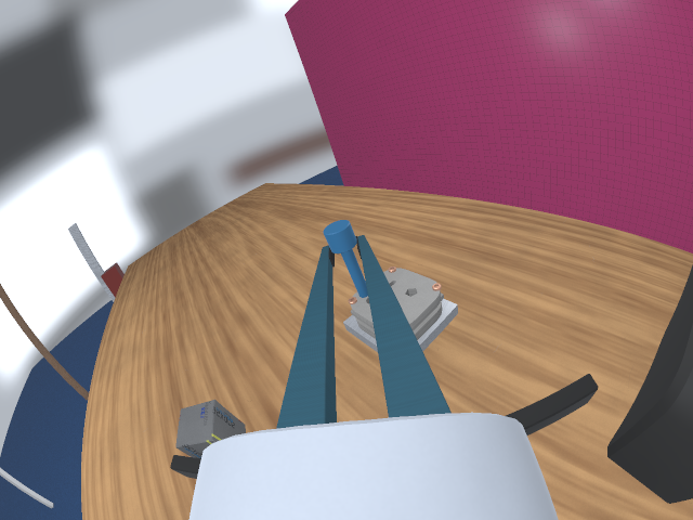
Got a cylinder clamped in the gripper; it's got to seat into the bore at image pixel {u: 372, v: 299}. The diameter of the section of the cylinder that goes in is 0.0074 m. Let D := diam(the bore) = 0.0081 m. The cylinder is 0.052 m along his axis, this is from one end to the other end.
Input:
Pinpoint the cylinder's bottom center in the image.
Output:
(364,294)
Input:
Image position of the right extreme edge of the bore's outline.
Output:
(378,297)
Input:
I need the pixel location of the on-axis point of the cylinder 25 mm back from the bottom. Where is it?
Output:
(352,264)
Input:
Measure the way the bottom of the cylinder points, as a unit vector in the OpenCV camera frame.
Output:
[0.35, 0.80, 0.49]
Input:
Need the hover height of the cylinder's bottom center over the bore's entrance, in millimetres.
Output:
1
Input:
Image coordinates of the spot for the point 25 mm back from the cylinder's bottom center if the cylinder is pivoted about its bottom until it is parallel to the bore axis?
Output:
(354,263)
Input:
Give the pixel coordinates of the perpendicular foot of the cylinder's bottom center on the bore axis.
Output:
(371,298)
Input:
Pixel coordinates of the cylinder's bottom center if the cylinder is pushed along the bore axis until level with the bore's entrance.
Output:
(365,295)
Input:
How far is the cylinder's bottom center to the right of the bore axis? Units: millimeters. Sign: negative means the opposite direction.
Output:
-3
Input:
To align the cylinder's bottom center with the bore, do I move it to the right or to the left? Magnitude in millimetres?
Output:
3 mm right
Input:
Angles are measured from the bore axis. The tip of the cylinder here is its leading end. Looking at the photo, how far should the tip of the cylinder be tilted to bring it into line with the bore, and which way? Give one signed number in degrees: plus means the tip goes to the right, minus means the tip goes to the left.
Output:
-3°
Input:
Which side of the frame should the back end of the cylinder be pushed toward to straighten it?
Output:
Right
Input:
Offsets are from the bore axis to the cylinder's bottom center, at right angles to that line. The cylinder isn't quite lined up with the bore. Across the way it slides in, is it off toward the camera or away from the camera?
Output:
away
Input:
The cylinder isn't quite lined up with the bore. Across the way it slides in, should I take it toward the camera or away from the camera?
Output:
toward
